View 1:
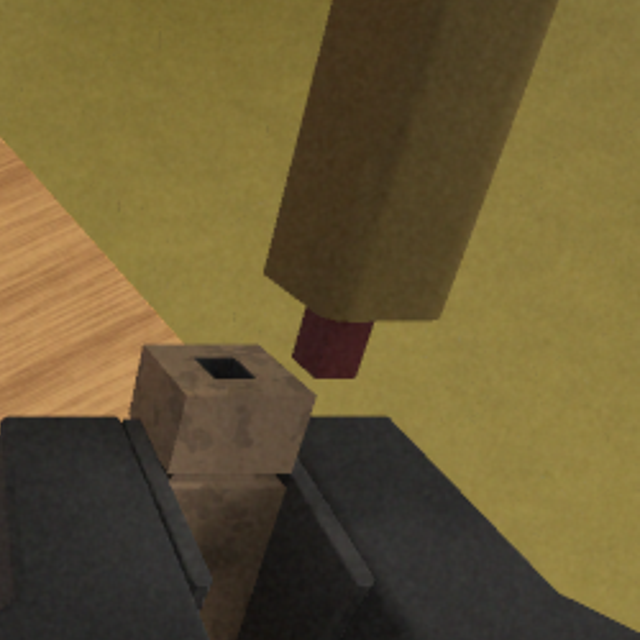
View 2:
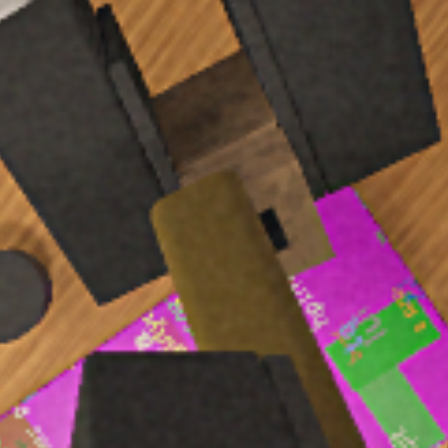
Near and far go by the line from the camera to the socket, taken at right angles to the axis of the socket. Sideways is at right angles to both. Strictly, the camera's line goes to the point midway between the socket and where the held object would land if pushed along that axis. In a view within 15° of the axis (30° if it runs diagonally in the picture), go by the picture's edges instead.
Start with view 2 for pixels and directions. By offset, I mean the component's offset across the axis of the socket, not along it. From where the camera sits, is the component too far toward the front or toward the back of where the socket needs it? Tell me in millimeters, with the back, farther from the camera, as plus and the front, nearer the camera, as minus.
-6.4 mm
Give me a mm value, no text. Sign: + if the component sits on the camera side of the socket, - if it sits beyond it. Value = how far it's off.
6.4
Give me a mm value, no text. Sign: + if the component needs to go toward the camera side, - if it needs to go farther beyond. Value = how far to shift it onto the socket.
-6.4
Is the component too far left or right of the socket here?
left
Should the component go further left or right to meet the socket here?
right
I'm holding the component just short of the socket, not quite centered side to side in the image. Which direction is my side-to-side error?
Leftward.
